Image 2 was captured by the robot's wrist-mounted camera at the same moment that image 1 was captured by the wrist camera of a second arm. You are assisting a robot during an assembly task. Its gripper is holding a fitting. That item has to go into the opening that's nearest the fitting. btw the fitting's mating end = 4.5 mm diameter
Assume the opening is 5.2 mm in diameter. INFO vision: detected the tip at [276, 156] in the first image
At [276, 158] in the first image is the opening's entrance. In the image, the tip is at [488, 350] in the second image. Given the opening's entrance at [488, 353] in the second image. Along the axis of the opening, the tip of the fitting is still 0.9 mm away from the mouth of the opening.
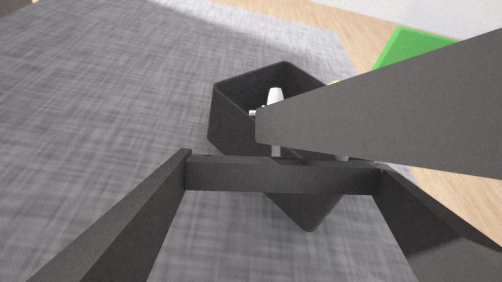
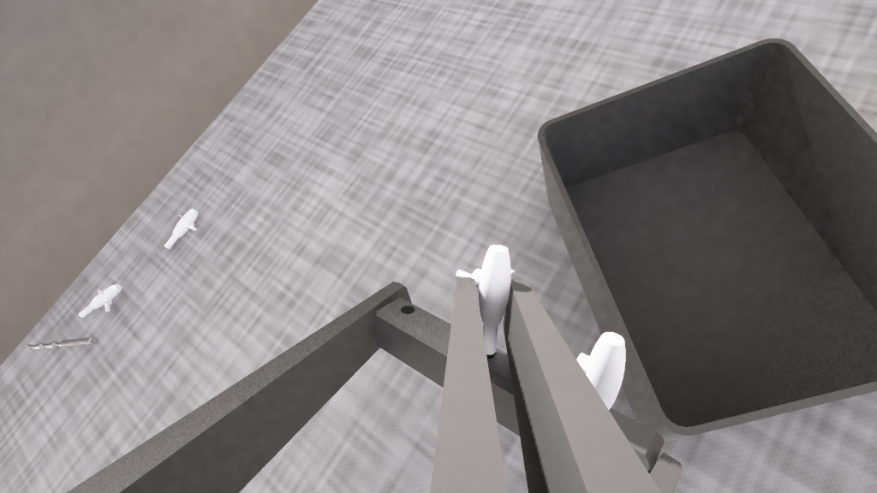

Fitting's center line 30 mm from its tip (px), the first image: [275, 97]
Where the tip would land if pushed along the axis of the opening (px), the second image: [487, 353]
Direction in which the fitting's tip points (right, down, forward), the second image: [-0.04, 0.93, 0.36]
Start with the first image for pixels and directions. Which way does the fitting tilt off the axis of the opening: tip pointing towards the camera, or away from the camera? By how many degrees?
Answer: Towards, 3°
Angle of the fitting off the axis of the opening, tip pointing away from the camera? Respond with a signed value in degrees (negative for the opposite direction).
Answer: -3
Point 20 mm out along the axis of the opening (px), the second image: [493, 299]
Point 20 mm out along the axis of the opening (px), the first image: [277, 118]
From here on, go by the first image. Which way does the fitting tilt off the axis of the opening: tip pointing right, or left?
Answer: Right
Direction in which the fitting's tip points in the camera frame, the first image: [0.00, 1.00, -0.02]
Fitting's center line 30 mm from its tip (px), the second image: [497, 262]
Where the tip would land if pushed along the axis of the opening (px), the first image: [275, 158]
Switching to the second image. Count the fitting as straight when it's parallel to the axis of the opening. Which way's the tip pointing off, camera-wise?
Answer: Toward the camera.
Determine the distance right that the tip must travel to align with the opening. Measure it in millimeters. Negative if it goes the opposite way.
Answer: 0.0
